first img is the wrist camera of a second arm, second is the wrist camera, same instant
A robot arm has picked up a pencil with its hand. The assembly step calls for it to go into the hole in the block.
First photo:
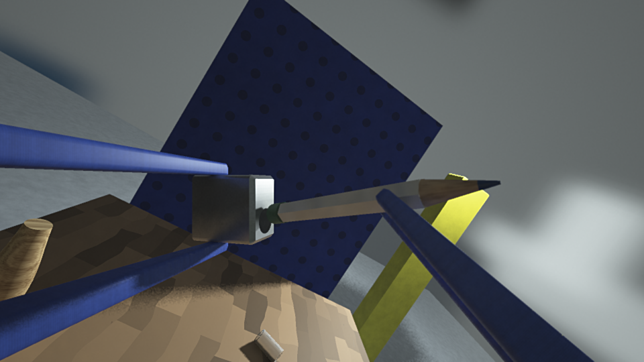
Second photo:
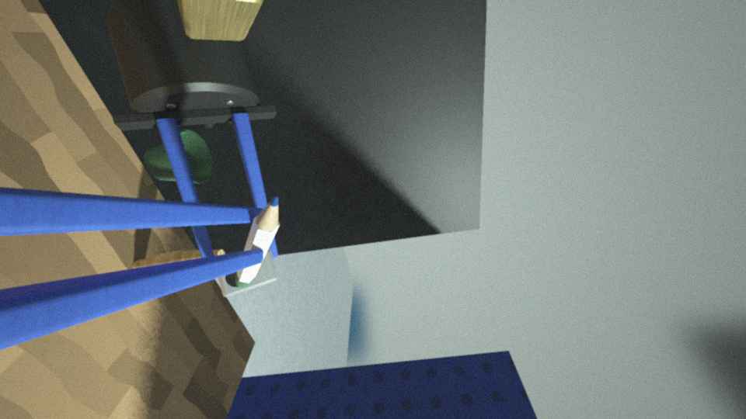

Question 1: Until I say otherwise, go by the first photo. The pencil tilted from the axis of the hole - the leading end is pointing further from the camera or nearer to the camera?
further
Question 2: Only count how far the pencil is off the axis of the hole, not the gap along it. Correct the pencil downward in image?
Yes
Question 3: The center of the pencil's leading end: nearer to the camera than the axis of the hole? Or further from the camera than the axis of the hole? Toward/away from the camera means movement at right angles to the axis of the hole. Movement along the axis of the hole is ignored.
further
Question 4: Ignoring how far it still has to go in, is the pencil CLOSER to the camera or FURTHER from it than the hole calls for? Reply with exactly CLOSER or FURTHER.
FURTHER
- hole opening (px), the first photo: (265, 220)
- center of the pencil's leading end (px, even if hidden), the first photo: (273, 213)
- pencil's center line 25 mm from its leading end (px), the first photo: (305, 209)
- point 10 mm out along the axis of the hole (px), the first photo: (282, 221)
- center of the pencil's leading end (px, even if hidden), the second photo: (244, 280)
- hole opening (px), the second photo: (237, 276)
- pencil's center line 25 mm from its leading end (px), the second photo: (249, 266)
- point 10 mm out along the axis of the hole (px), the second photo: (237, 279)
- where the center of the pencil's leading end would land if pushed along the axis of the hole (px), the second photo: (243, 279)
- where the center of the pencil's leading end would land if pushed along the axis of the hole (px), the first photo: (268, 213)
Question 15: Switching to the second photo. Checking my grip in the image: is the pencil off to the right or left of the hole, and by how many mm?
Right, 4 mm
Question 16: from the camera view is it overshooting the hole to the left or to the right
to the right
